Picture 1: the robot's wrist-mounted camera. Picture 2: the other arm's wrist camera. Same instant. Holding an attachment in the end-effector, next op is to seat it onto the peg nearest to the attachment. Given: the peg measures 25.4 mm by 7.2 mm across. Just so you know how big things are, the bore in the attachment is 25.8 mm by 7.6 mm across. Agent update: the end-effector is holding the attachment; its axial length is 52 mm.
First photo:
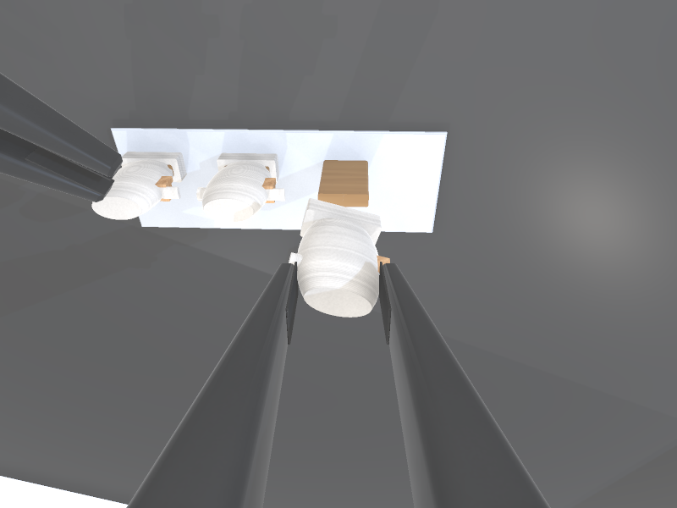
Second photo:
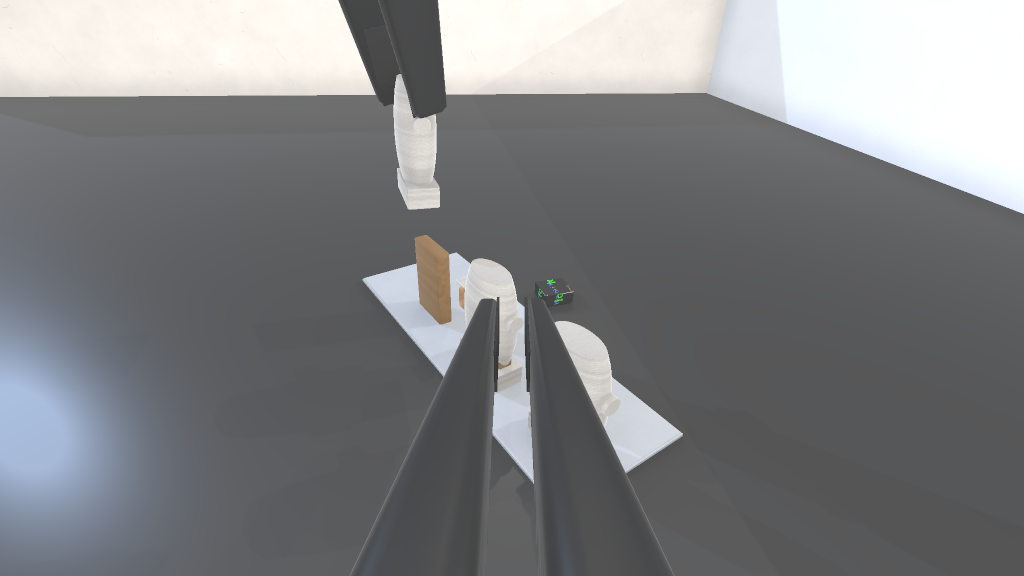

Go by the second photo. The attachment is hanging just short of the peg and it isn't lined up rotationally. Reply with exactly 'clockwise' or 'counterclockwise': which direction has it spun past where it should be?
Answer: clockwise

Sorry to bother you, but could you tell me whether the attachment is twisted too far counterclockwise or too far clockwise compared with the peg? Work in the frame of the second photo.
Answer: Clockwise

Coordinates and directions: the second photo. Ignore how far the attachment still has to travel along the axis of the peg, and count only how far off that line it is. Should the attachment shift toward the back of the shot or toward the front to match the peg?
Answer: Toward the back

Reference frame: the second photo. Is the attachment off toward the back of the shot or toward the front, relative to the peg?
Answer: Toward the front

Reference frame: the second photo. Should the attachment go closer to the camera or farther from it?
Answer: Farther

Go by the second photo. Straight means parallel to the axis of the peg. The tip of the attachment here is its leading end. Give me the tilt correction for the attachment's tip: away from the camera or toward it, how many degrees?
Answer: Away from the camera, 2°

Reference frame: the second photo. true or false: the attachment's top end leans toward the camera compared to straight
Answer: false

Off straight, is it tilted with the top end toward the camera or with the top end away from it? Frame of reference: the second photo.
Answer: Top away

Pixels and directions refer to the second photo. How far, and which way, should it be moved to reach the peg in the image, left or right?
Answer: 5 mm right

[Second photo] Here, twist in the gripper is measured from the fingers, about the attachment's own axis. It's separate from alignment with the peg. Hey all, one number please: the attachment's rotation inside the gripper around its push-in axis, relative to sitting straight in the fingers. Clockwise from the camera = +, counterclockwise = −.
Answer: 16°
